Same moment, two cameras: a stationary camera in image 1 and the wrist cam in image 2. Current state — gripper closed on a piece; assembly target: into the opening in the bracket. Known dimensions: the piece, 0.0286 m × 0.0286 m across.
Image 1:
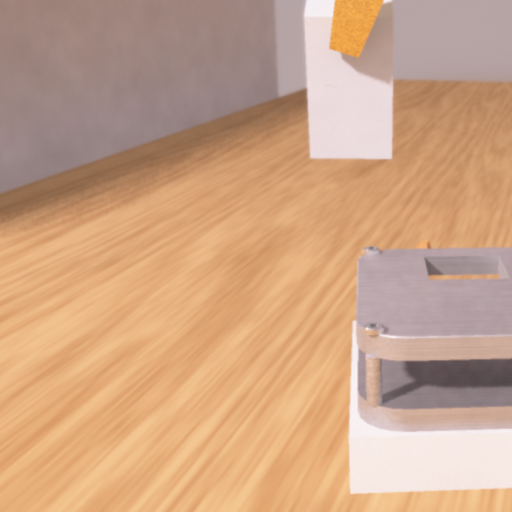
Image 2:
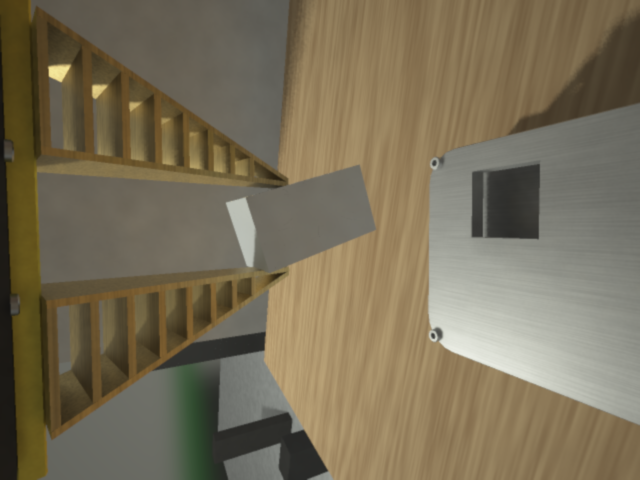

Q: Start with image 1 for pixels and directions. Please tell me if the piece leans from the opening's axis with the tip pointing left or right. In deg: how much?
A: left, 1 degree
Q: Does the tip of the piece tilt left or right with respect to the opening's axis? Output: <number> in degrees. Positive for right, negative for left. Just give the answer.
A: -1
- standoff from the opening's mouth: 48.4 mm
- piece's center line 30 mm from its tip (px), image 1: (350, 62)
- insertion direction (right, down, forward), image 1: [-0.01, 0.96, 0.27]
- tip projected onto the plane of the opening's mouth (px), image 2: (427, 203)
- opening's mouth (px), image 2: (502, 202)
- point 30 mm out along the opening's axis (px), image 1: (466, 190)
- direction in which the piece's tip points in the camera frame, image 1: [-0.04, 0.83, 0.55]
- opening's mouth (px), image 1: (465, 267)
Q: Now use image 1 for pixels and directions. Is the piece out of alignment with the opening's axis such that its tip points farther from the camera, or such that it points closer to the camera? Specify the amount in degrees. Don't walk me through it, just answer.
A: farther, 18 degrees
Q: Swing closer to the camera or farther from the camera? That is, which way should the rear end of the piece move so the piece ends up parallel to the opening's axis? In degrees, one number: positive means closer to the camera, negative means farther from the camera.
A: -18
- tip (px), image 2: (349, 200)
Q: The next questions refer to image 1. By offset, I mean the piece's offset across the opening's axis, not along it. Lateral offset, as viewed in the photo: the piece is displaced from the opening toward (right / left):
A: Left
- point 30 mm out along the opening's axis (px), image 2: (452, 200)
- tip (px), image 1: (351, 140)
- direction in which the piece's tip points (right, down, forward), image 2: [0.84, -0.32, 0.44]
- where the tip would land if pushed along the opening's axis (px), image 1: (354, 267)
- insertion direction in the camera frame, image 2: [0.88, -0.02, 0.47]
